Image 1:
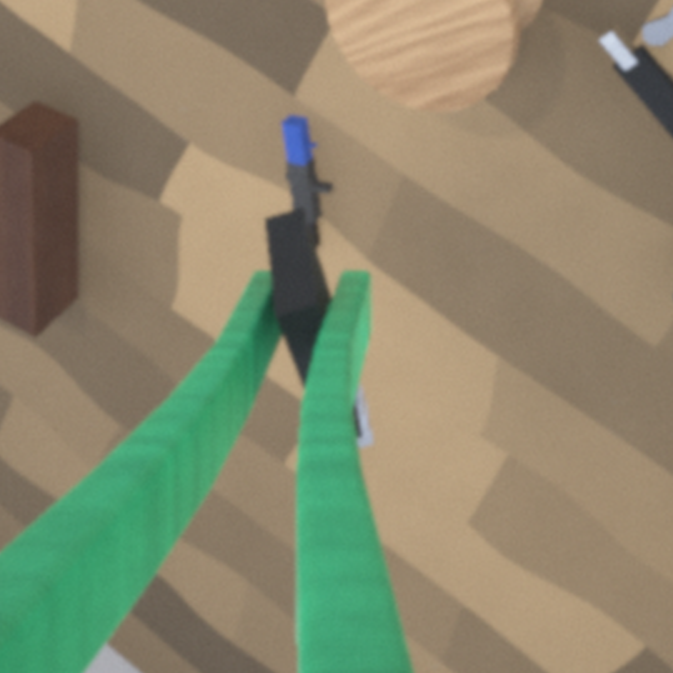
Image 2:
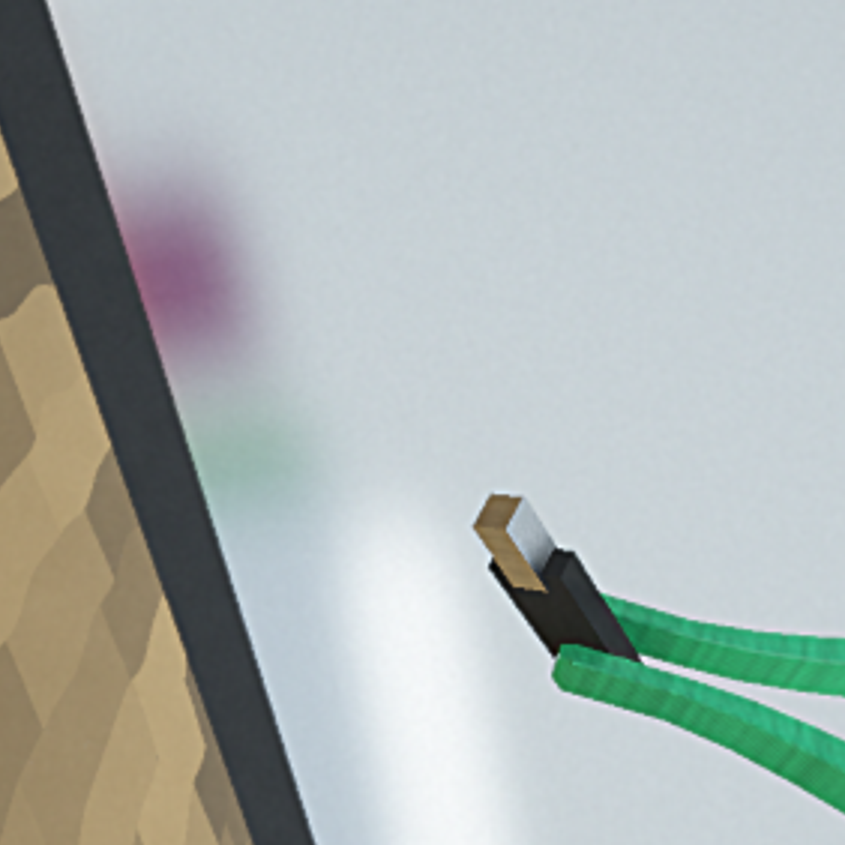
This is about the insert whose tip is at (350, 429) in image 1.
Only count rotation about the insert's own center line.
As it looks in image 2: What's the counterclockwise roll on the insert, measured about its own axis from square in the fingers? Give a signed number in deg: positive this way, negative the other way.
-16
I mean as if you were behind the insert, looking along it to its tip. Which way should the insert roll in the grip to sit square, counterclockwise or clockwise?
Clockwise
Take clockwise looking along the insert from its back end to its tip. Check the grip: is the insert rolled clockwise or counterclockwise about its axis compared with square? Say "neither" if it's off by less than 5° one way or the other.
Counterclockwise
